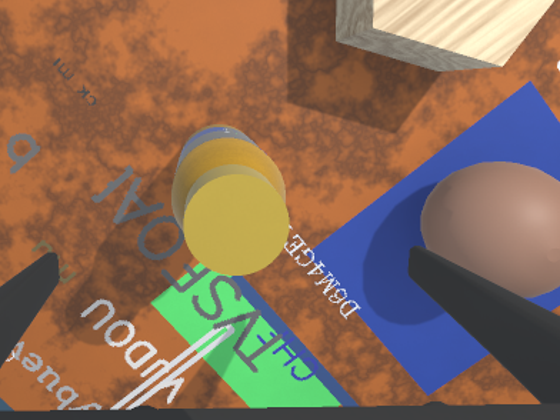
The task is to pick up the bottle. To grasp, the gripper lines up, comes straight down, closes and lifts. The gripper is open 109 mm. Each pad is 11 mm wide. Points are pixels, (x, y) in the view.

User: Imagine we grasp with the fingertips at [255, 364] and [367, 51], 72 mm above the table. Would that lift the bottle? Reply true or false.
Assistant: false
